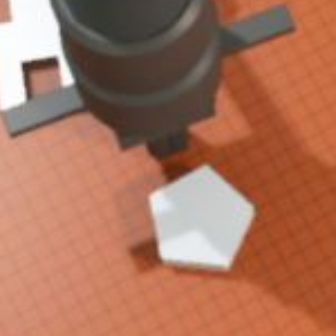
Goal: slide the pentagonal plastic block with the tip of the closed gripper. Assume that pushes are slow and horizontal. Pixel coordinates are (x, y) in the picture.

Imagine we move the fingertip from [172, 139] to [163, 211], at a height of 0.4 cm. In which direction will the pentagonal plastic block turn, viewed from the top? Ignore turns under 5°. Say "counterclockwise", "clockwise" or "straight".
counterclockwise
